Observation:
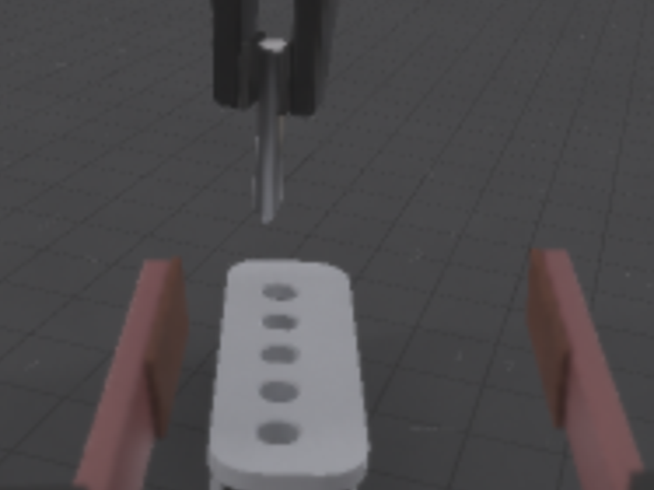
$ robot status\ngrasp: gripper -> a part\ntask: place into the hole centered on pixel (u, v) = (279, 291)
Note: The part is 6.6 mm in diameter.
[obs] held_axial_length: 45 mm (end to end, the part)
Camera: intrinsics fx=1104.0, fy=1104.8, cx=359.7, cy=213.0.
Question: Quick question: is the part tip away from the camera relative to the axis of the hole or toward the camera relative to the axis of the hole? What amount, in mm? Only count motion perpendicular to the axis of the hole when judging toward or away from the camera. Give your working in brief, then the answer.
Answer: Lower end at (266, 220), hole at (279, 291)
Gap along the axis ≈ 21.9 mm
Pushed straight in, it lands at (261, 299)
Its miss has a component of 9.5 px toward the camera
Scale that way ≈ 1.79 px/mm
Offset = 9.5 / 1.79 = 5.3 mm
Answer: toward, 5.3 mm
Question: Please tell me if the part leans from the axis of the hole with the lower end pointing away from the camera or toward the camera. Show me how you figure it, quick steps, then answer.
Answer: If it were straight, the part would be seen about 67° from end-on
It's seen about 61° from end-on
Its upper end leans 67 - 61 = 6° toward the camera, so its lower end points away from the camera
Answer: away
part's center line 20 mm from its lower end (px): (269, 146)
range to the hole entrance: 28.5 cm
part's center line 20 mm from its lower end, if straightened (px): (270, 142)
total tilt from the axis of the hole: 6 degrees
